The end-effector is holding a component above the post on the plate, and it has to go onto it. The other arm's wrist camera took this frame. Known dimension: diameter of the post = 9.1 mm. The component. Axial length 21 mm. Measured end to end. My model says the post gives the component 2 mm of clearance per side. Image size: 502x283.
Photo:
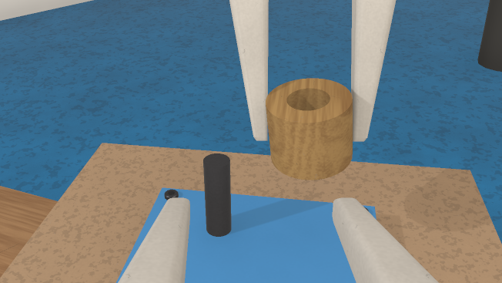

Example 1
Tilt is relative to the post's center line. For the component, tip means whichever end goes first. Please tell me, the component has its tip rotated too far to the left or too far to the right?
Too far to the right.
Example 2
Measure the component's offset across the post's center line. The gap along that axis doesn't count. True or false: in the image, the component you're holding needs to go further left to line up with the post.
True
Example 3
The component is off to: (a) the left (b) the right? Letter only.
b
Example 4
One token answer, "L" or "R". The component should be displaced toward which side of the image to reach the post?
L
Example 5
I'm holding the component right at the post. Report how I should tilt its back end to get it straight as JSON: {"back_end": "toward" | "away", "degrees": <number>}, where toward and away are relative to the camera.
{"back_end": "away", "degrees": 6}
